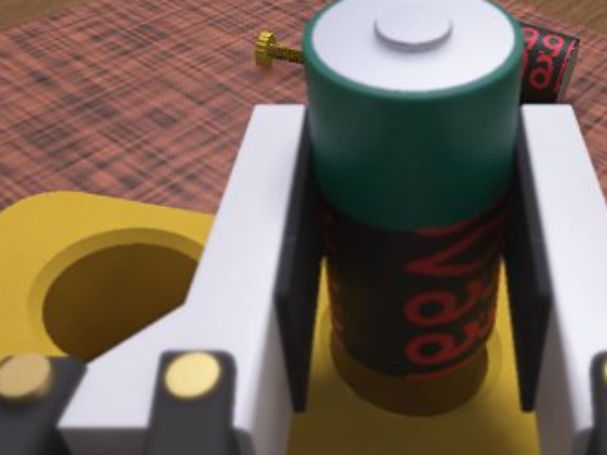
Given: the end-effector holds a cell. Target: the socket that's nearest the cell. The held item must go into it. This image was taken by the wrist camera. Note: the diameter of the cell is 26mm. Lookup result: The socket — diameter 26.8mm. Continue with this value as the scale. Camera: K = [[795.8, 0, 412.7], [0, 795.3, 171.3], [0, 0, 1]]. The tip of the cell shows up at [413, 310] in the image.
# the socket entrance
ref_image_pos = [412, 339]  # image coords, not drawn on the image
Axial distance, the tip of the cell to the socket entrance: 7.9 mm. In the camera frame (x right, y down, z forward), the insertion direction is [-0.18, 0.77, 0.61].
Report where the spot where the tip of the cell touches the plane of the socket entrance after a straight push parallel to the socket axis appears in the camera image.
[404, 342]
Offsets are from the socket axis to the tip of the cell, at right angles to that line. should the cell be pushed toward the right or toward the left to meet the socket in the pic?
toward the right
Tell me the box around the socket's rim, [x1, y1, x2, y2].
[331, 279, 491, 409]
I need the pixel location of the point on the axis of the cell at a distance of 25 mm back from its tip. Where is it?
[413, 192]
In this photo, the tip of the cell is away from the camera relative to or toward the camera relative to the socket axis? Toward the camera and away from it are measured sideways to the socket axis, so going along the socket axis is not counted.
toward
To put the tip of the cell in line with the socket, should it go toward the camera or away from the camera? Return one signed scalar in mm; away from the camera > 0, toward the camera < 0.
+1
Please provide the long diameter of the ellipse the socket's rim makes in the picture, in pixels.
163 px
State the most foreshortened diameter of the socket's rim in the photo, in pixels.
126 px
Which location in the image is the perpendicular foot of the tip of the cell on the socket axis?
[421, 307]
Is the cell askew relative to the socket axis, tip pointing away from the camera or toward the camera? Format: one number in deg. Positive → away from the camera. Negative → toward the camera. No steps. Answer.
+4
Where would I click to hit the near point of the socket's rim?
[393, 405]
